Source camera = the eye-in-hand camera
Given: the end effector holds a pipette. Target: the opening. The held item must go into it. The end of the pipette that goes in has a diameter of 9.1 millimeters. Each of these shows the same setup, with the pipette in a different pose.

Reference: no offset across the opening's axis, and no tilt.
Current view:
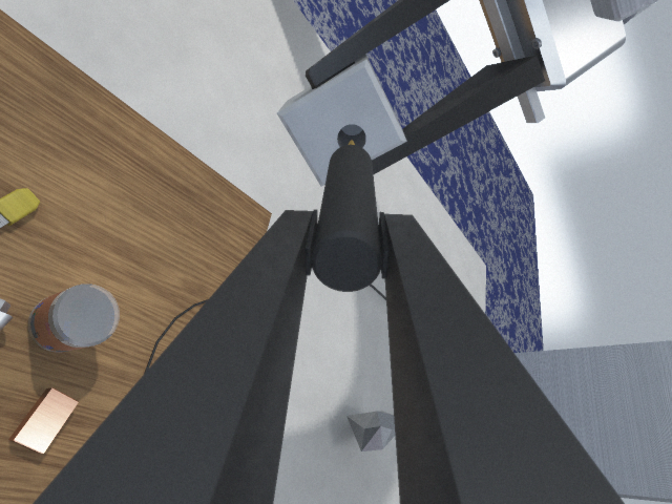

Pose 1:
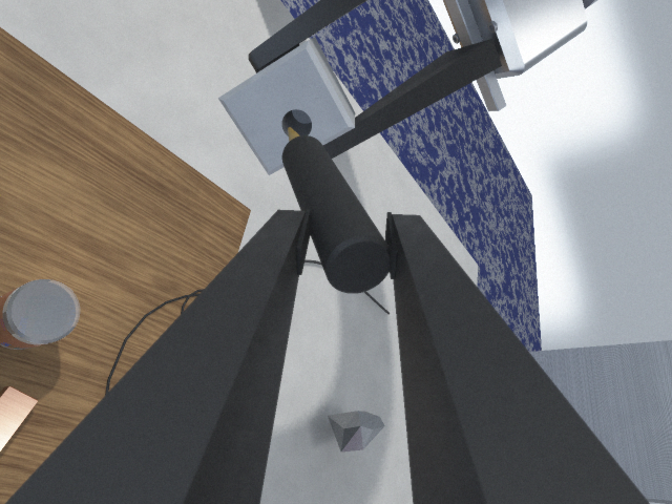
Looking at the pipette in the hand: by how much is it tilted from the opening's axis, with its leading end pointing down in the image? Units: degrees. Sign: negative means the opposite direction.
-4.1
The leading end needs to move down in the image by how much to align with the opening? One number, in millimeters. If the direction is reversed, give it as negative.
-1.1

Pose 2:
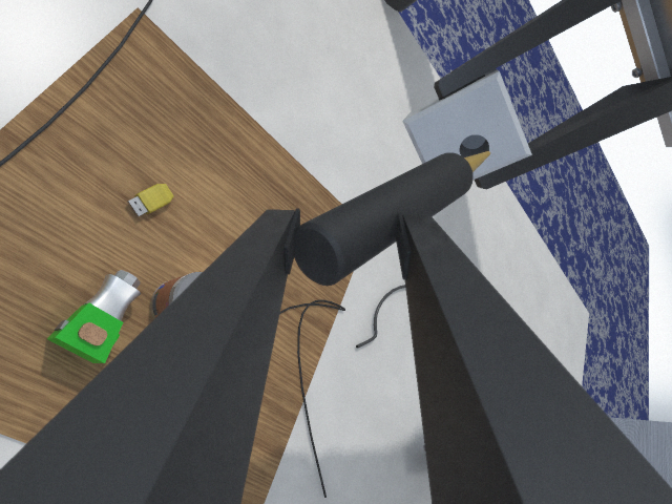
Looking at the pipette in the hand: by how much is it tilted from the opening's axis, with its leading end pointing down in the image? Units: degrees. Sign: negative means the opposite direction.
-3.2
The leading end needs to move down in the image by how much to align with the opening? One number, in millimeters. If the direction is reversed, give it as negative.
3.3

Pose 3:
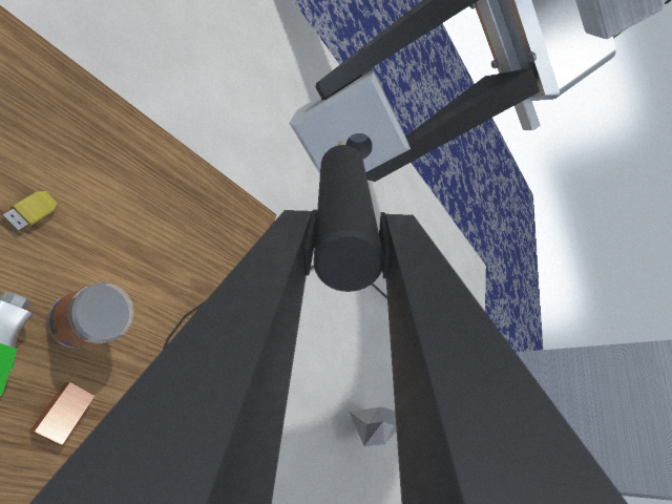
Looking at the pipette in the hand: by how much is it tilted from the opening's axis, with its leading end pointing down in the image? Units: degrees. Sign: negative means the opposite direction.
0.2
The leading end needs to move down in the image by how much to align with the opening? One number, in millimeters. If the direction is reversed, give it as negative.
6.5

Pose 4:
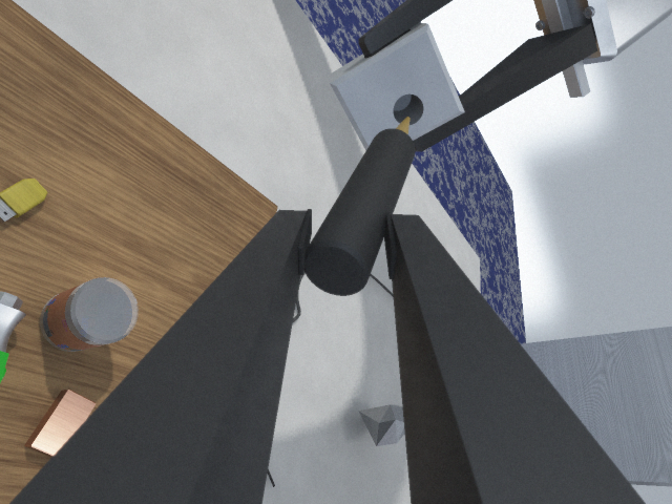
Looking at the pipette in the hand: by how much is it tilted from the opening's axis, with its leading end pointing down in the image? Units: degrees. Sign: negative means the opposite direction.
-7.2
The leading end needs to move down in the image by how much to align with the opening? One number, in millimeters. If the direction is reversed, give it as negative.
-2.3

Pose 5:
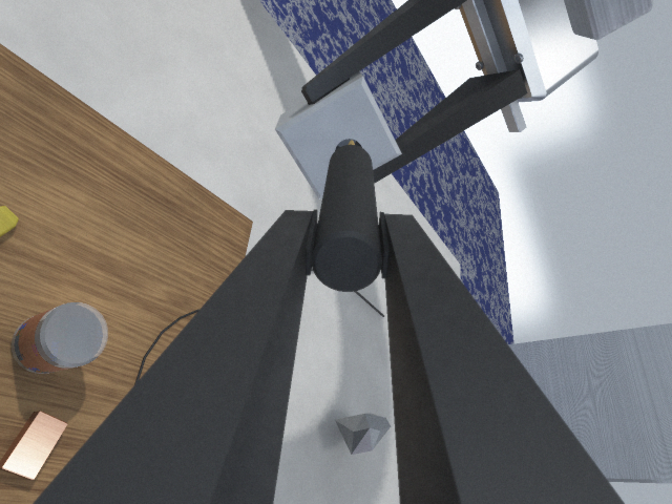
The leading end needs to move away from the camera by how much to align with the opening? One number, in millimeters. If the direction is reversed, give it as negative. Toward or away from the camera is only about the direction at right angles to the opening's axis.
6.5

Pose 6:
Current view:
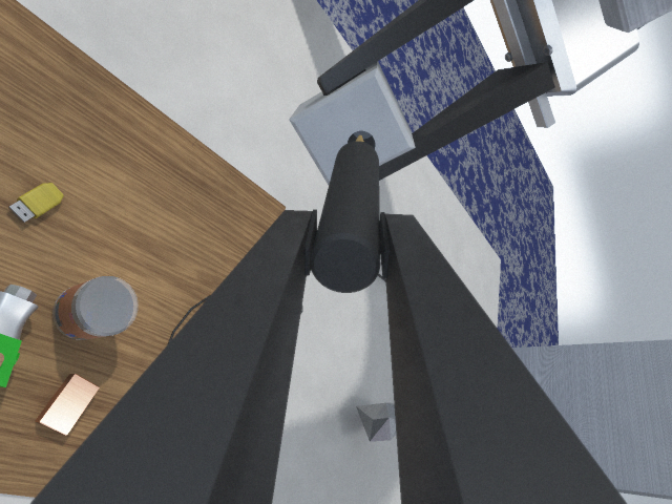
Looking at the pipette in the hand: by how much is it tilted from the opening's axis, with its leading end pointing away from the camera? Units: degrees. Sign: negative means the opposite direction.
0.0
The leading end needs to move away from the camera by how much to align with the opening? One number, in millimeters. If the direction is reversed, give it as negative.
6.2

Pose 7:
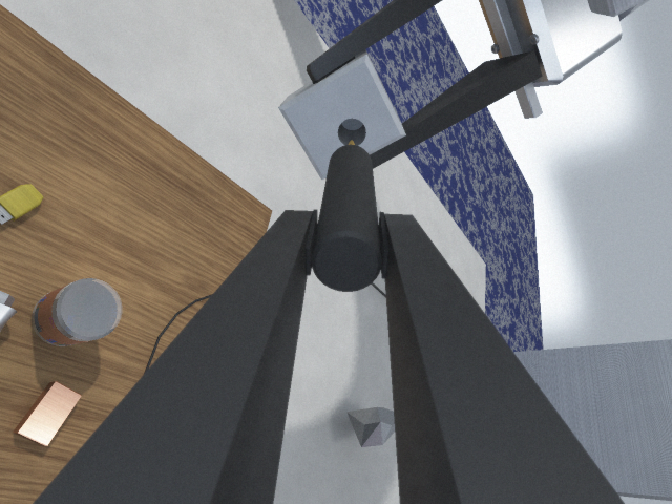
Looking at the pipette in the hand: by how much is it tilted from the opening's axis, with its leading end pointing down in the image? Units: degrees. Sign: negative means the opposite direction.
0.0
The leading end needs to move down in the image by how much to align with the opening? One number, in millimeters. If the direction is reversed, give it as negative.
-1.6
